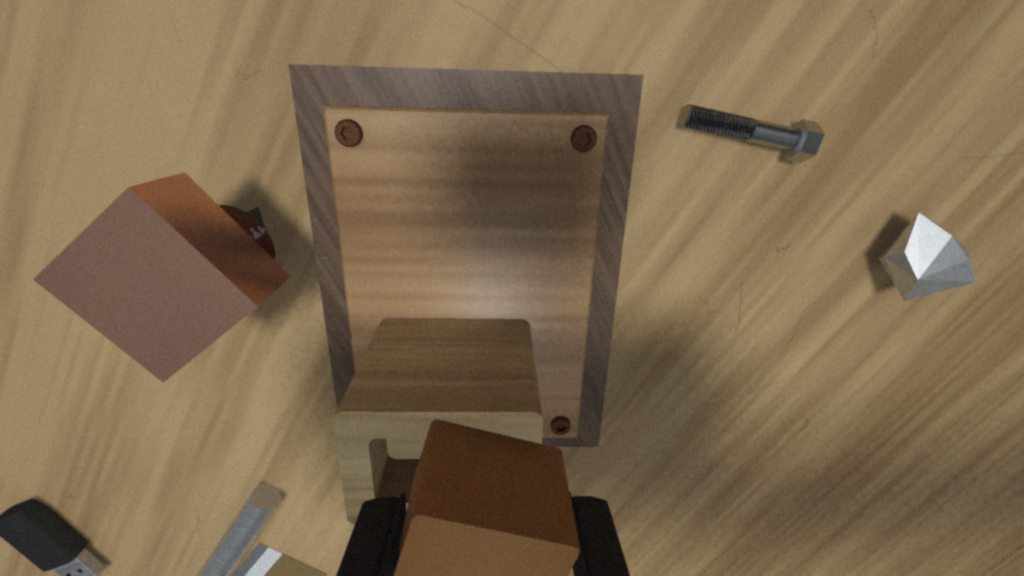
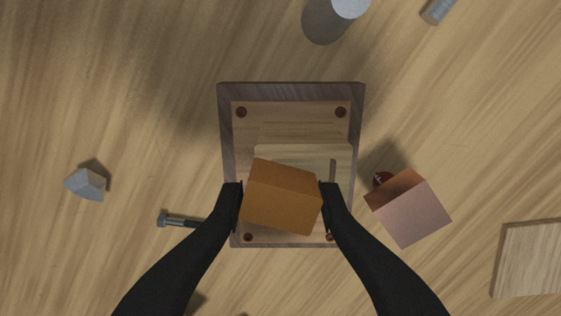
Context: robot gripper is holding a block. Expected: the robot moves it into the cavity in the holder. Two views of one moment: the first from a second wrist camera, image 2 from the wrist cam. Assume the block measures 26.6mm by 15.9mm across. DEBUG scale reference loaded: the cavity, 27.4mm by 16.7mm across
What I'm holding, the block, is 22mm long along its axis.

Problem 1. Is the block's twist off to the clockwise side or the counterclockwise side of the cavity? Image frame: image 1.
clockwise
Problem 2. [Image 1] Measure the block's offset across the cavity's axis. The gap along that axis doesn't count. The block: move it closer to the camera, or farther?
Farther
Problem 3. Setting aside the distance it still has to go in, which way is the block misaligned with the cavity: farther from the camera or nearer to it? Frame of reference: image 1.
Nearer
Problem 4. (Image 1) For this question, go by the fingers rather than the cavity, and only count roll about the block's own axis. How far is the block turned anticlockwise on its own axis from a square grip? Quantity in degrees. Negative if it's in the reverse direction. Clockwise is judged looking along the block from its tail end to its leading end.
-16
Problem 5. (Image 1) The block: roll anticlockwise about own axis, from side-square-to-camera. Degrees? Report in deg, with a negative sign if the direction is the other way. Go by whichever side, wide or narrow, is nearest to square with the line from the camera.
-16
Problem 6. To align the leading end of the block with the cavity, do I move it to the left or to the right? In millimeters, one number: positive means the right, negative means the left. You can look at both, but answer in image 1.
-9.2
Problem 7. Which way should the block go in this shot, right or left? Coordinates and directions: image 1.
It should go left.
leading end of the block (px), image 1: (487, 464)
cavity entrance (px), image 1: (440, 471)
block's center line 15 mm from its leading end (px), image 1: (486, 528)
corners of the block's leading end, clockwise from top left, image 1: (432, 417), (564, 448), (537, 506), (412, 479)
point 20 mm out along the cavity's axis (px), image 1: (427, 564)
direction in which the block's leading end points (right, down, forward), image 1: [-0.03, -0.38, 0.92]
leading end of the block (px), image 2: (280, 181)
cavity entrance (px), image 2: (302, 177)
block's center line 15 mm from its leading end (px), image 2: (280, 199)
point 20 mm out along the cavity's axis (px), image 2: (307, 201)
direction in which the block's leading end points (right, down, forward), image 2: [0.00, -0.36, 0.93]
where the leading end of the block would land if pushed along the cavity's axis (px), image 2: (280, 181)
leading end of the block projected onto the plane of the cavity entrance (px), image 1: (487, 463)
